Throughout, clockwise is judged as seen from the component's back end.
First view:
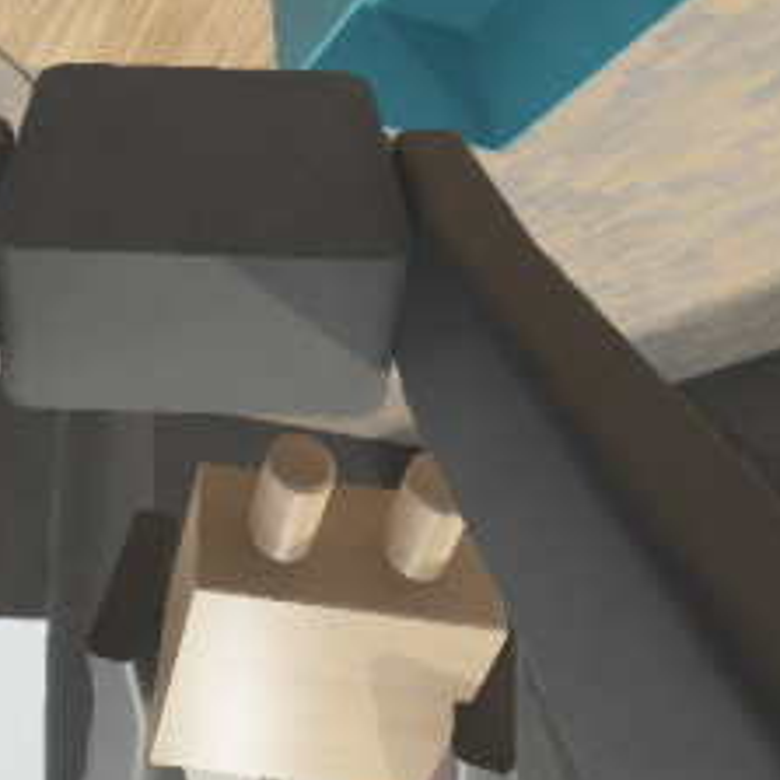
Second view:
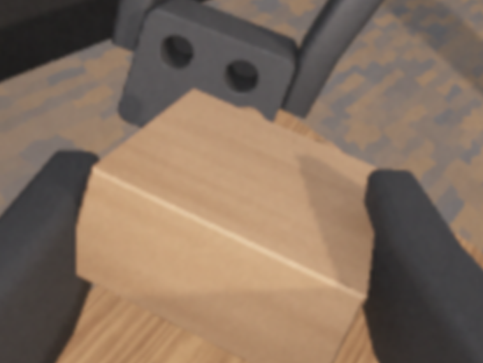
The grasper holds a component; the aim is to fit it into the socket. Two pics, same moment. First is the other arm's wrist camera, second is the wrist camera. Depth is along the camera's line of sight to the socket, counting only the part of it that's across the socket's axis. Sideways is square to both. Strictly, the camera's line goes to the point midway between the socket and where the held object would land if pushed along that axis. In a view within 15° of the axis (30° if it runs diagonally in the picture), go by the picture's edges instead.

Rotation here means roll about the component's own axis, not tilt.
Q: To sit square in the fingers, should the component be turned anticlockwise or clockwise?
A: anticlockwise
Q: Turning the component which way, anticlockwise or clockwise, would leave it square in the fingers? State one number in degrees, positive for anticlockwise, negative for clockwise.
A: 15.8
